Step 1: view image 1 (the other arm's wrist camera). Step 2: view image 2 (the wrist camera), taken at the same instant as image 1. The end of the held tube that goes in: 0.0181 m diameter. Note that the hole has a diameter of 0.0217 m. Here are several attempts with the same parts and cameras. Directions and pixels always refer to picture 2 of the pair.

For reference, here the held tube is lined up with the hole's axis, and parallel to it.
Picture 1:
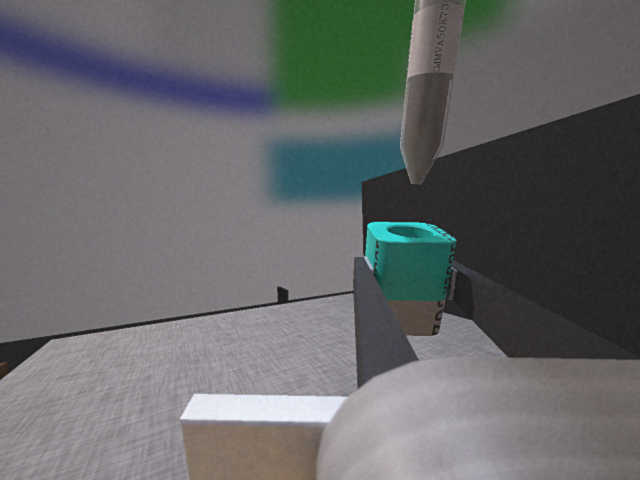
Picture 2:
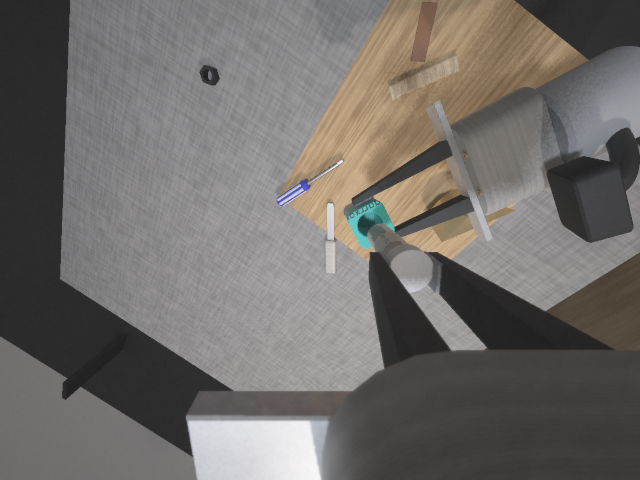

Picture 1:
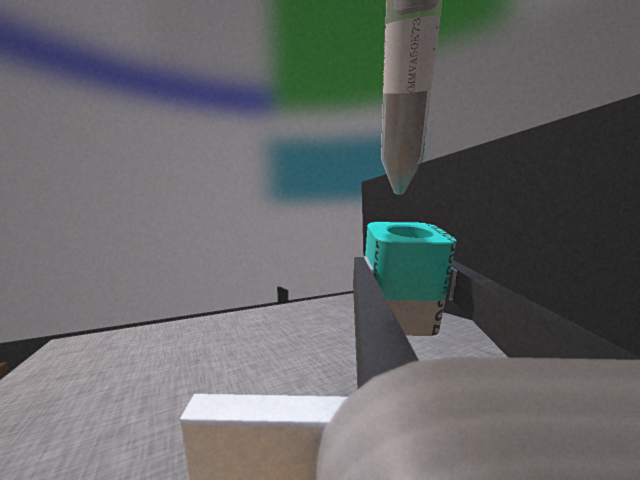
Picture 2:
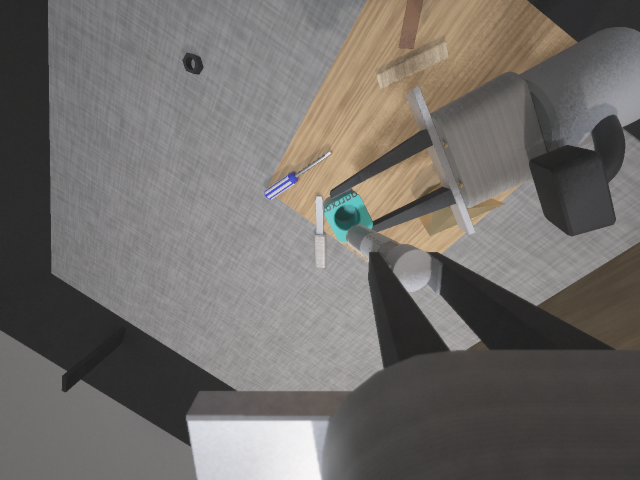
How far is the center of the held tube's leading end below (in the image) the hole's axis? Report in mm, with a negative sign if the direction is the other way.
7
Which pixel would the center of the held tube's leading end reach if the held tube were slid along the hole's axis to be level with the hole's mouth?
x=347, y=226

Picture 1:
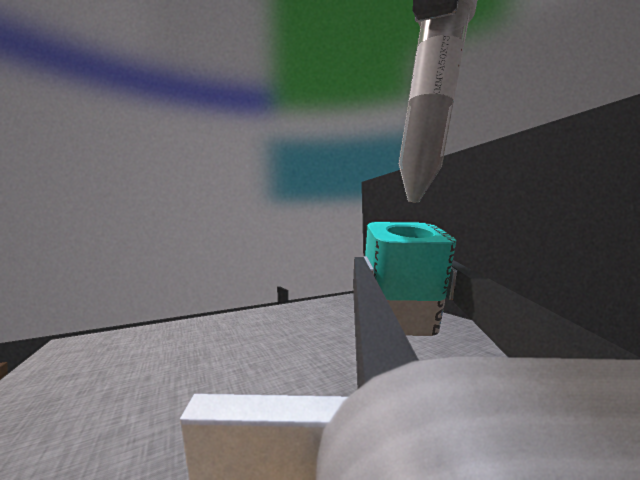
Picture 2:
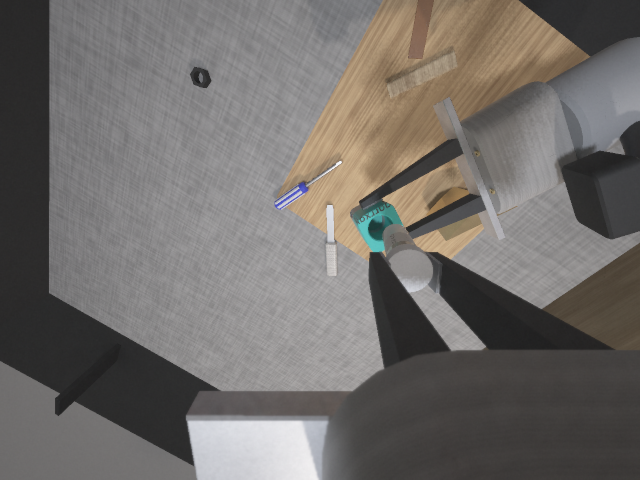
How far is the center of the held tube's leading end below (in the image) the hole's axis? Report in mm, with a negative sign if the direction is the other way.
-1
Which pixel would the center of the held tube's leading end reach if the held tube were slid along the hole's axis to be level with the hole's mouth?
x=387, y=227

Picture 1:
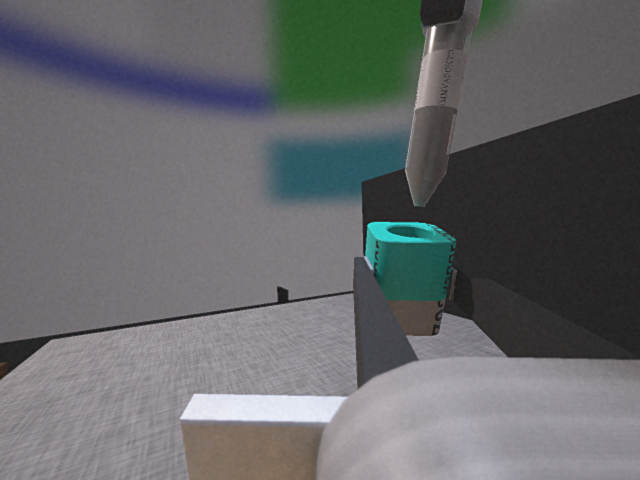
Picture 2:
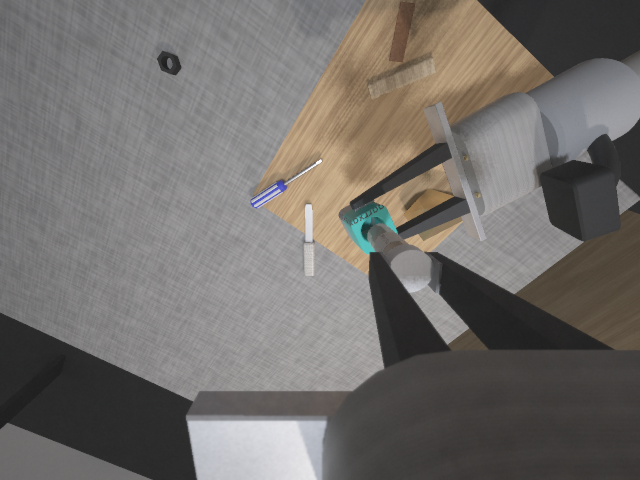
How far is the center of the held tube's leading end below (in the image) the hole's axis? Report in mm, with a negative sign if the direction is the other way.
-2
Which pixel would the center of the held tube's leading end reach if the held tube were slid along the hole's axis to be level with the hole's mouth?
x=370, y=227

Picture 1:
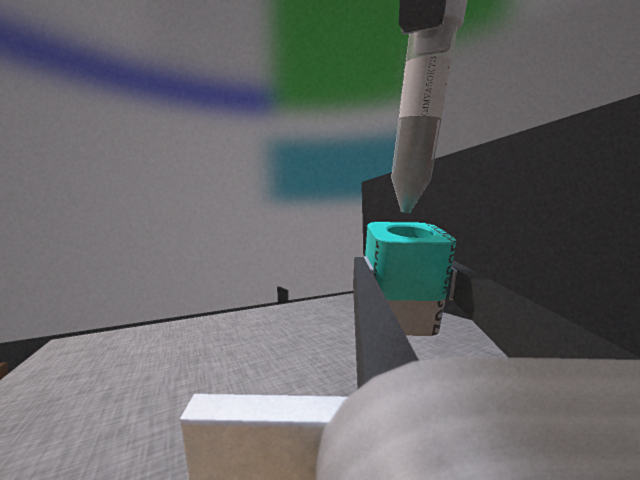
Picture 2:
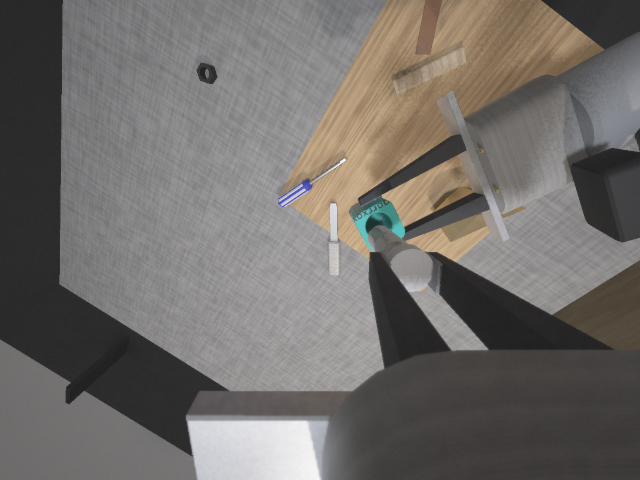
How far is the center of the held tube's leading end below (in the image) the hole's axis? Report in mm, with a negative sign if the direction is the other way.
4
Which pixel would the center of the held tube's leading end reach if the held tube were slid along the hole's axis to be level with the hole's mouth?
x=373, y=230
